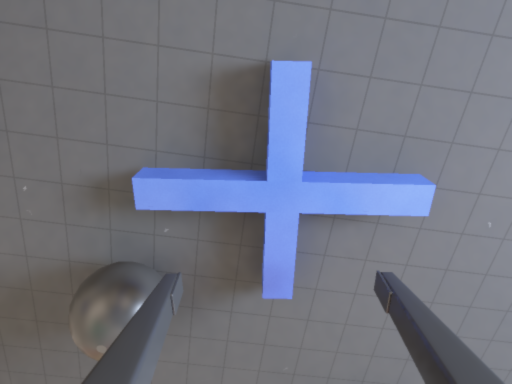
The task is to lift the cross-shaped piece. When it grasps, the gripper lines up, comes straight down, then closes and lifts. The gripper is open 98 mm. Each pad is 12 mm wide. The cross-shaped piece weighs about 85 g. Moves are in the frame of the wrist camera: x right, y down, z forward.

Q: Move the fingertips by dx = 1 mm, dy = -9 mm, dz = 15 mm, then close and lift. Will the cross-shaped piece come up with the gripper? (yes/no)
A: no
